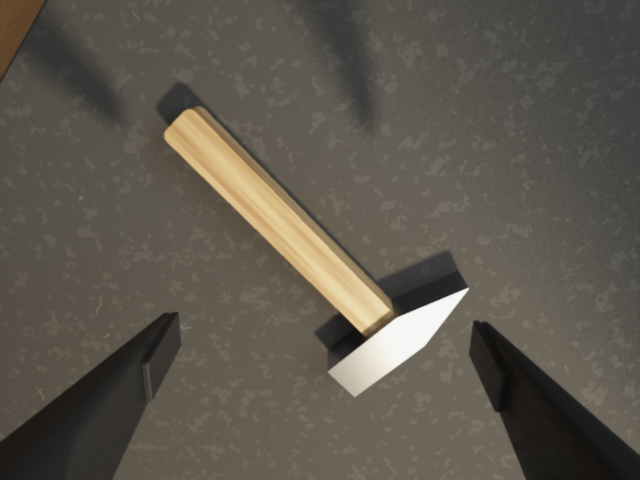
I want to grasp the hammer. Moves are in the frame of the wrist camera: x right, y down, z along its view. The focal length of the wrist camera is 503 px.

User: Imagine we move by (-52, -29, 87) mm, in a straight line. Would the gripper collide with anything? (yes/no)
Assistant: yes

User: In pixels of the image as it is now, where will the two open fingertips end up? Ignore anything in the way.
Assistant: (128, 245) and (322, 250)

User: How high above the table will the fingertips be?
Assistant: 7 mm

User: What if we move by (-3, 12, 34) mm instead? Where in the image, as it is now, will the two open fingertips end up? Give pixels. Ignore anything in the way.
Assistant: (195, 342) and (439, 349)

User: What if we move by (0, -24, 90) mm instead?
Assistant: (227, 254) and (420, 259)

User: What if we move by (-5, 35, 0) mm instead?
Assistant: (166, 426) and (456, 436)

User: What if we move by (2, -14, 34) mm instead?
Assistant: (206, 281) and (450, 288)

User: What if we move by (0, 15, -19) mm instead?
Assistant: (163, 387) and (488, 397)

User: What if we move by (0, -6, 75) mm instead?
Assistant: (221, 289) and (425, 295)

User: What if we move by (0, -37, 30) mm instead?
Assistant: (200, 227) and (449, 234)
